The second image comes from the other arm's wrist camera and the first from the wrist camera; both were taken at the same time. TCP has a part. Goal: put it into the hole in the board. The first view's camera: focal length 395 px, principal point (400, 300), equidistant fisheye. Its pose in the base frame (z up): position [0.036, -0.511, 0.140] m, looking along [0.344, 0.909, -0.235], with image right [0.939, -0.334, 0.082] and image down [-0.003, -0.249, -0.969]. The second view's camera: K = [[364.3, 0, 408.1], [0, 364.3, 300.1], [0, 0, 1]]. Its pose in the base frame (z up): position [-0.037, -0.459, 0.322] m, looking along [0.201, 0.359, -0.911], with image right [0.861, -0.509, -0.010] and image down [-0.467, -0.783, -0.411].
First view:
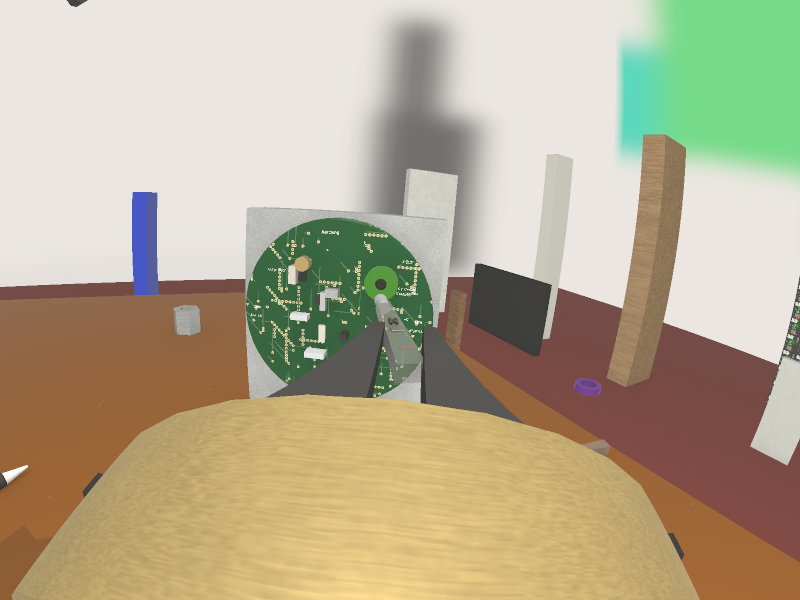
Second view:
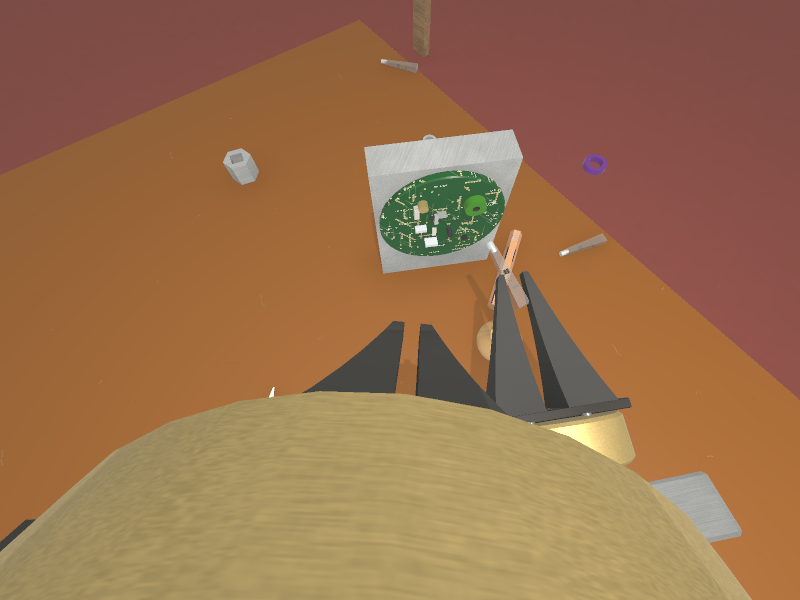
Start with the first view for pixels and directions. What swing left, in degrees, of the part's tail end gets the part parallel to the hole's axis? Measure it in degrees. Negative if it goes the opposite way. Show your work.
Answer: Leading end at (380, 299)
50 mm back along its center line: (409, 372)
If it were straight, that would be at (364, 339)
The difference has a component of 44.2 px right
At about 3.43 px/mm, that's 44.2 / 3.43 = 12.9 mm
Its tail end leans asin(12.9 / 50) = 15° that way, so its leading end points left
Final answer: 15
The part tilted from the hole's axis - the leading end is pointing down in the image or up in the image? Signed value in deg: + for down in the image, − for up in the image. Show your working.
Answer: Leading end at (380, 299)
50 mm back along its center line: (409, 372)
If it were straight, that would be at (364, 339)
The difference has a component of 36.0 px down in the image
At about 3.18 px/mm, that's 36.0 / 3.18 = 11.3 mm
Its tail end leans asin(11.3 / 50) = 13° that way, so its leading end points up in the image
Final answer: -13
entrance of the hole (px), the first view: (380, 284)
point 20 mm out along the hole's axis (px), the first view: (376, 293)
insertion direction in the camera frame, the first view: [0.04, -0.23, 0.97]
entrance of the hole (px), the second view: (476, 209)
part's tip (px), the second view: (489, 242)
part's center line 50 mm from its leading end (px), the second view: (522, 305)
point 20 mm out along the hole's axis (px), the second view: (482, 231)
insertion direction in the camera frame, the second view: [-0.15, -0.90, 0.41]
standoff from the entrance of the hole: 30.6 mm
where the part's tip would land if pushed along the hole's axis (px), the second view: (479, 208)
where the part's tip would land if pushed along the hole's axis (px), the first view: (386, 284)
